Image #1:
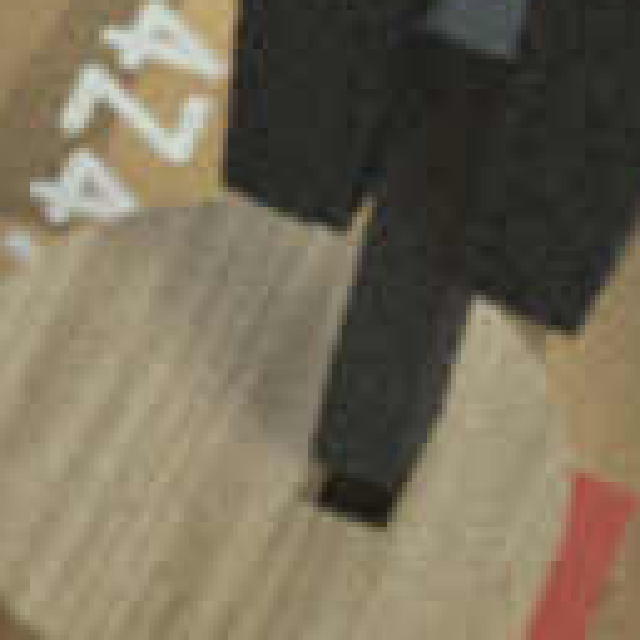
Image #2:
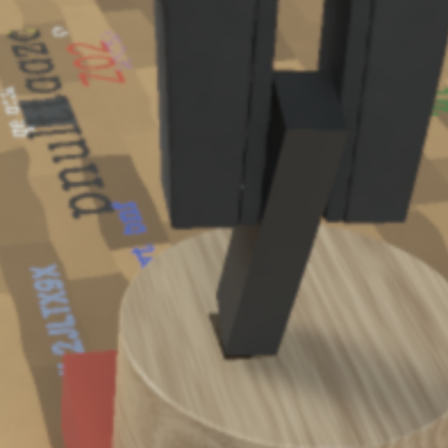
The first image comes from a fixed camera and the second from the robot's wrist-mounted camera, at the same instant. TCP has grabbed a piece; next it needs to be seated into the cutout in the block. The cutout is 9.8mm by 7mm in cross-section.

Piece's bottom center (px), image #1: (373, 439)
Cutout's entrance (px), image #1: (363, 468)
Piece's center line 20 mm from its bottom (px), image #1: (432, 219)
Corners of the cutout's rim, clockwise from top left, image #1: (343, 404), (430, 436), (385, 533), (296, 500)
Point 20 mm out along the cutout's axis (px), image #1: (411, 297)
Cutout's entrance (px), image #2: (242, 334)
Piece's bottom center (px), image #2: (246, 324)
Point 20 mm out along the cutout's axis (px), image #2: (257, 200)
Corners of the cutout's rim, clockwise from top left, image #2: (207, 313), (258, 308), (278, 355), (224, 361)
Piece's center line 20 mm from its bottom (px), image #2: (278, 213)
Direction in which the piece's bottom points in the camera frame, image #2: [0.00, 0.73, 0.68]
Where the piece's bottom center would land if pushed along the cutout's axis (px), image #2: (244, 338)
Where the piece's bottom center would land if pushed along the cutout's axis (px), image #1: (367, 458)

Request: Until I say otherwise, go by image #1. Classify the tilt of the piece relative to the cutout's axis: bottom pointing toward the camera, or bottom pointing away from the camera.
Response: Toward
